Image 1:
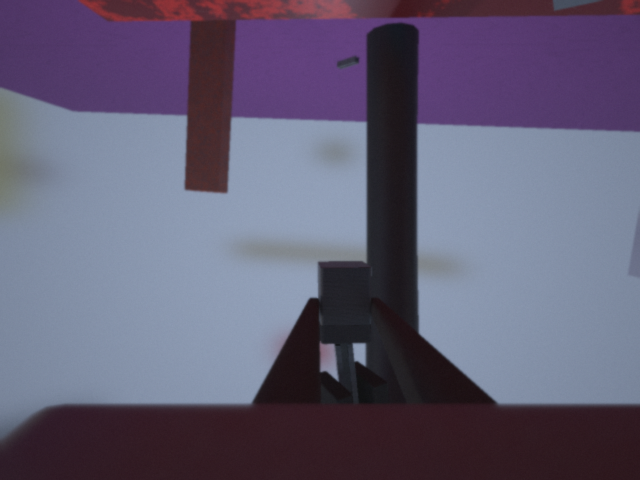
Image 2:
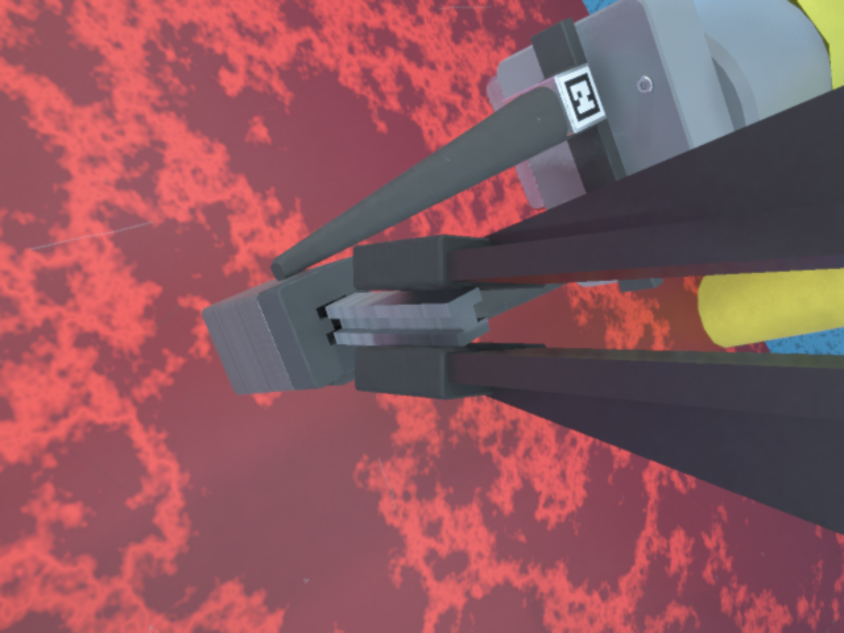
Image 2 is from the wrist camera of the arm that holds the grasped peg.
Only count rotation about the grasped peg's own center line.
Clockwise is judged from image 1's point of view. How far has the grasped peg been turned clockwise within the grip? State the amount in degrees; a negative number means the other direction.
21
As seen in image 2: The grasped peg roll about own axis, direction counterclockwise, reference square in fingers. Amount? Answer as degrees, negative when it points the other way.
21
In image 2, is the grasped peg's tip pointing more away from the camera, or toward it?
away
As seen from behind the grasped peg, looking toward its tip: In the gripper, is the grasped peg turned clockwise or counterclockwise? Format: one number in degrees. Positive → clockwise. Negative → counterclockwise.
-21
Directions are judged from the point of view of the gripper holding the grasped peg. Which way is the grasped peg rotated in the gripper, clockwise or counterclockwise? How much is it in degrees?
21° counterclockwise
